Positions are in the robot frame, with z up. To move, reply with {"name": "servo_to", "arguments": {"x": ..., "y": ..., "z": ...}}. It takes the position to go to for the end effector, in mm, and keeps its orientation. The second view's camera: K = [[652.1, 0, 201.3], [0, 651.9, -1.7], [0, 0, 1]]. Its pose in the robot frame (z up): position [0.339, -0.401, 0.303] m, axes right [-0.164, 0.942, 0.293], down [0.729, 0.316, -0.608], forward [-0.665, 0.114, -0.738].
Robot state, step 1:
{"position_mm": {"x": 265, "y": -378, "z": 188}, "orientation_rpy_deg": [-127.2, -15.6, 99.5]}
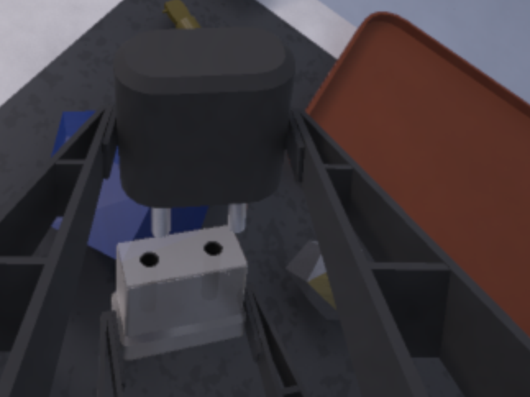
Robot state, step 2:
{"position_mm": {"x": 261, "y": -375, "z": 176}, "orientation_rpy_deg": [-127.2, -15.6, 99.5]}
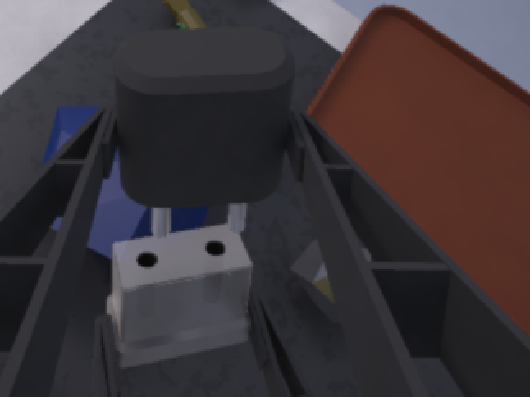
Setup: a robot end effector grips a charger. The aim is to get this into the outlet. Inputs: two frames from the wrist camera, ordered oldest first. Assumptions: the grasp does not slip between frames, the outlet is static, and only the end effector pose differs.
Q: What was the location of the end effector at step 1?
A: {"x": 265, "y": -378, "z": 188}
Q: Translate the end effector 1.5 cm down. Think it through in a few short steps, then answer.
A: Now at {"x": 261, "y": -375, "z": 176}
Move by {"x": 0, "y": 0, "z": -15}
x: 261 + 0 = 261
y: -375 + 0 = -375
z: 176 - 15 = 161
Answer: {"name": "servo_to", "arguments": {"x": 261, "y": -375, "z": 161}}
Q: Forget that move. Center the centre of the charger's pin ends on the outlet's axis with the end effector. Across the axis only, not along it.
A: {"name": "servo_to", "arguments": {"x": 256, "y": -379, "z": 172}}
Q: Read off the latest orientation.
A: [-127.2, -15.6, 99.5]
